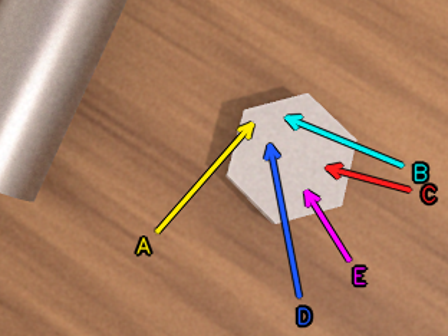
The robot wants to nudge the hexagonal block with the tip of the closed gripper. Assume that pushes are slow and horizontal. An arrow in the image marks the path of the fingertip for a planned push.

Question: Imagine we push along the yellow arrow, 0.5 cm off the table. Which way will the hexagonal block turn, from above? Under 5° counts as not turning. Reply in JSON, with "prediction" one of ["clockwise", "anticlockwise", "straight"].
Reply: {"prediction": "clockwise"}
